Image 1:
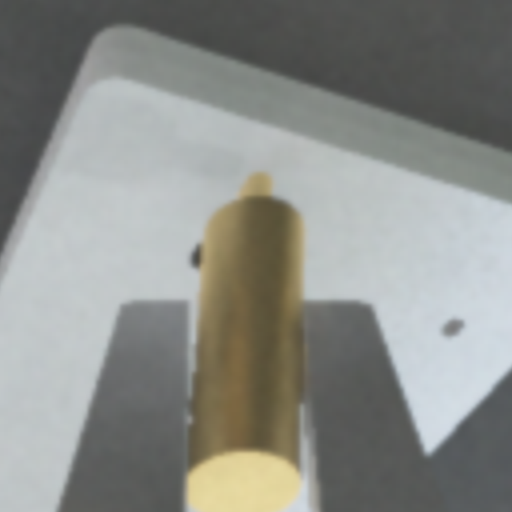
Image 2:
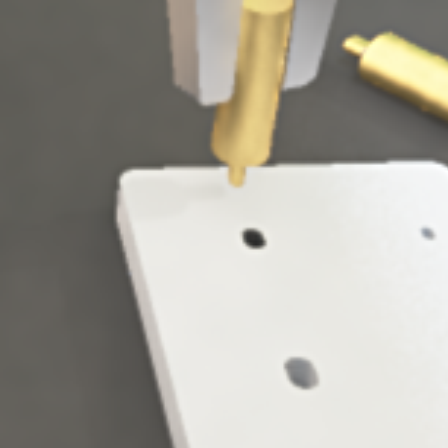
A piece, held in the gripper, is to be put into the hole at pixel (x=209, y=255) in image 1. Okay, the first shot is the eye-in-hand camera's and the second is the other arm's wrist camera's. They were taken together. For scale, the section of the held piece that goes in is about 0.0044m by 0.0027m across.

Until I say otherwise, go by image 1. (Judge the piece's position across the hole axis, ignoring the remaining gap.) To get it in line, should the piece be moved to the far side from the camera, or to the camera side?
To the far side from the camera, 13 mm.
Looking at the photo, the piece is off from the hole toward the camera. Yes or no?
Yes
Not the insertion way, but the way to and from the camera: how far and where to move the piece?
13 mm farther from the camera
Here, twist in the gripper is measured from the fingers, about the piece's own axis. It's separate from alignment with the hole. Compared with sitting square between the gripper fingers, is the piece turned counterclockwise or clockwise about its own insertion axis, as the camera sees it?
Clockwise
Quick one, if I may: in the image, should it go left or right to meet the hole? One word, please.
left
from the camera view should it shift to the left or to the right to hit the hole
to the left
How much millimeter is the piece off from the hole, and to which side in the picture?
4 mm to the right
